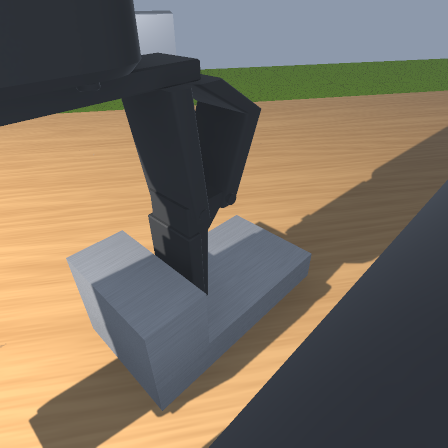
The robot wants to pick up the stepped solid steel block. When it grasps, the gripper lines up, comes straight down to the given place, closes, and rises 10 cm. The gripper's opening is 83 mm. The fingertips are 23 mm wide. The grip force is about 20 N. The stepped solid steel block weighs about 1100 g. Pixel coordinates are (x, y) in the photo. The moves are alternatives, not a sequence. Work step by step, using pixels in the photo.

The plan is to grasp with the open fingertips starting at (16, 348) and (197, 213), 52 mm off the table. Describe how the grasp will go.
Way in: clear.
Between the pads: nothing. They close 6 mm short of it.
Answer: The fingers miss it, and close on air.

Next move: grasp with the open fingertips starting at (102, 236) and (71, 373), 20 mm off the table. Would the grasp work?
Way in: clear.
The fingers overlap it by 26 mm from their tips.
They meet a corner or a slope.
That's too steep for friction to hold.
Answer: No
